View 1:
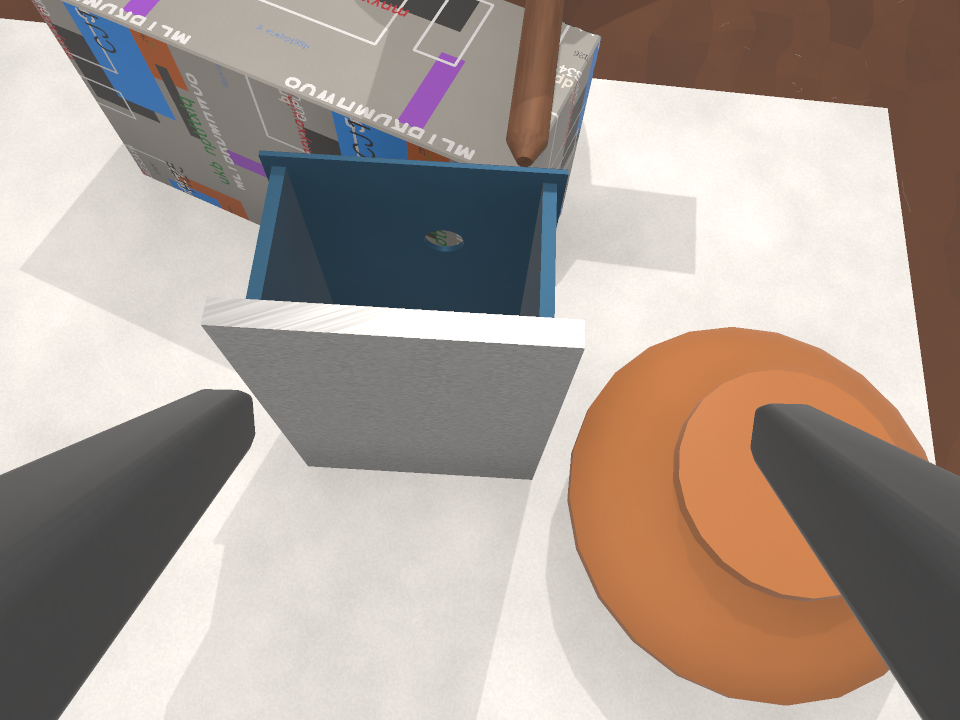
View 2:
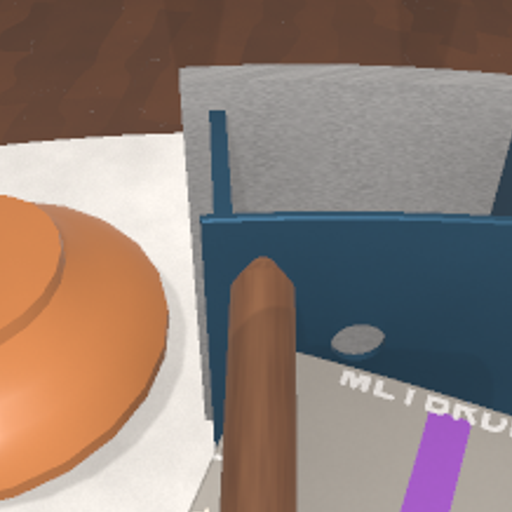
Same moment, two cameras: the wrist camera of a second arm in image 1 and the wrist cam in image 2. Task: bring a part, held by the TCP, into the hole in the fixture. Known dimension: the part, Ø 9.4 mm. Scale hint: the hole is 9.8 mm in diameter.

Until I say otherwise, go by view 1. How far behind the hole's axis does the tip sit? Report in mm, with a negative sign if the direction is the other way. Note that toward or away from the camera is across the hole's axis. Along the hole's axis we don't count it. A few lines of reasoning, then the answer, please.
View 1: tip at [524, 161], hole at [444, 235]
View 2: tip at [263, 265], hole at [358, 343]
Let g be the gap along the axis, d the offset away from view 1's camera, and s the offset to the right in view 1
s ≈ 17.4 mm
In view 1 it looks 17.6 mm out along the axis: 0.85 g - 0.53 d + 0.03 s = 17.6
In view 2 it looks -14.0 mm out along the axis: 0.76 g + 0.63 d - 0.13 s = -14.0
Solving: g = 4.8 mm, d = -24.5 mm
=> -24.5
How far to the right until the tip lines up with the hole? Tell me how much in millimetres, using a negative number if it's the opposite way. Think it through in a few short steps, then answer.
Tip at [524, 161], hole at [444, 235]
Gap along the axis ≈ 4.9 mm
Pushed straight in, it lands at [523, 180]
Its miss has a component of 75.1 px to the right
Scale that way ≈ 4.31 px/mm
Offset = 75.1 / 4.31 = 17.4 mm
=> -17.4
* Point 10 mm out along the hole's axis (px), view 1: [447, 201]
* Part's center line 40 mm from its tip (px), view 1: [541, 26]
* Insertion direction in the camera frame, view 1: [-0.05, 0.92, -0.38]
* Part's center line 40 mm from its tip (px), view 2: [258, 494]
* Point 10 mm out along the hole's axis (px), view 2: [365, 387]
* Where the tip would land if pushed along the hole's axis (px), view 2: [261, 243]
